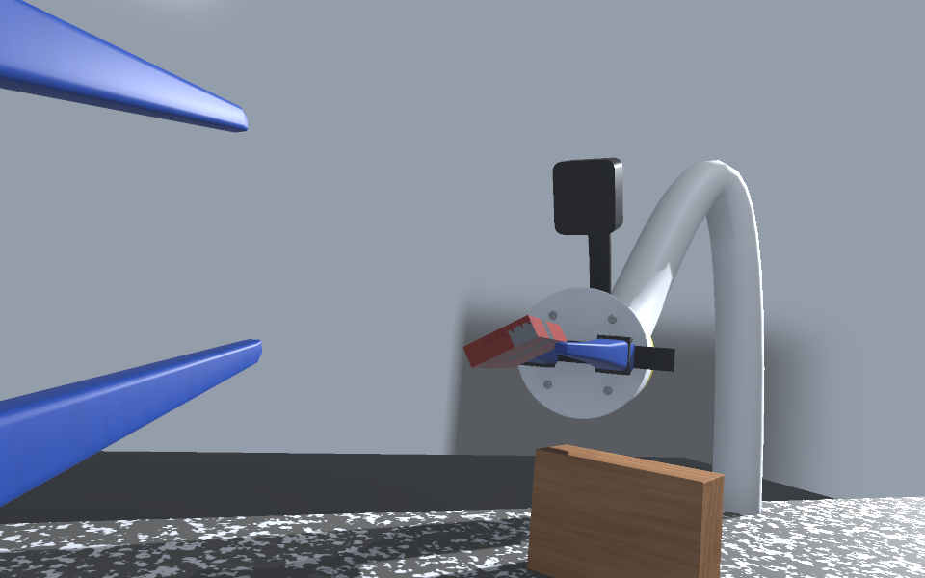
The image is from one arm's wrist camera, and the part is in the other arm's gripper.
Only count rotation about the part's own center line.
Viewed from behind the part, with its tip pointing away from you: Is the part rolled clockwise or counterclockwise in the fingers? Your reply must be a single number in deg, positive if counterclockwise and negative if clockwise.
-29.5

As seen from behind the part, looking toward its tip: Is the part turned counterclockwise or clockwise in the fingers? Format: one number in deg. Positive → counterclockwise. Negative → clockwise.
-29.5

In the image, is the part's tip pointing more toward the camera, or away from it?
toward

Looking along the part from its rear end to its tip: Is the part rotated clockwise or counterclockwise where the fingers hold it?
clockwise

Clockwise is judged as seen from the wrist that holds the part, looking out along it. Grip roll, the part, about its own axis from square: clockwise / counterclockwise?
clockwise
